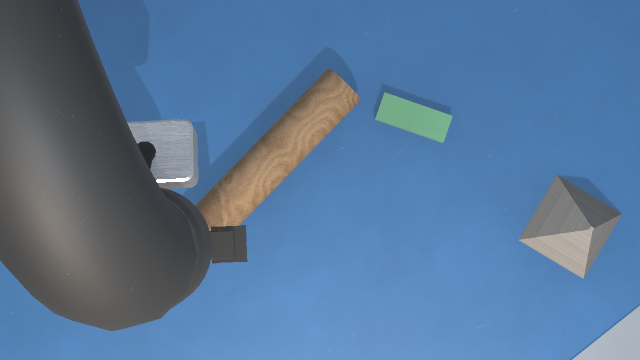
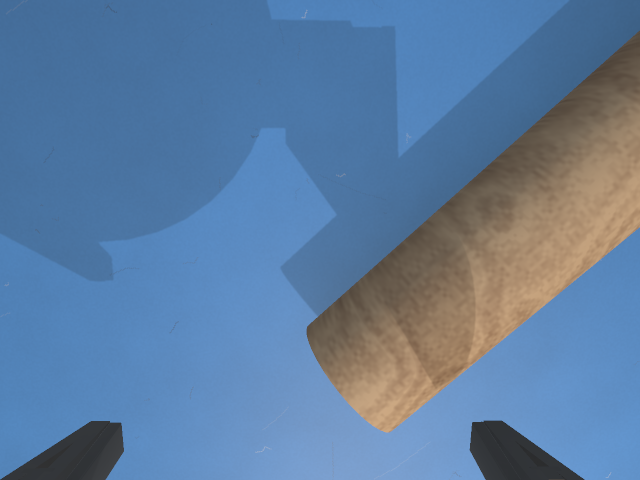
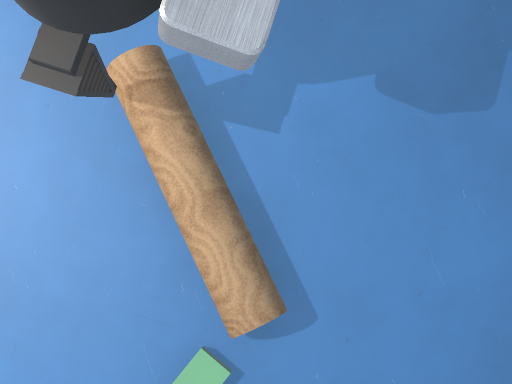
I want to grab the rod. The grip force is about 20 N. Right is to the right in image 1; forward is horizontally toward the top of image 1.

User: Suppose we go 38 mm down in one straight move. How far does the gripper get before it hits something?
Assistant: About 16 mm
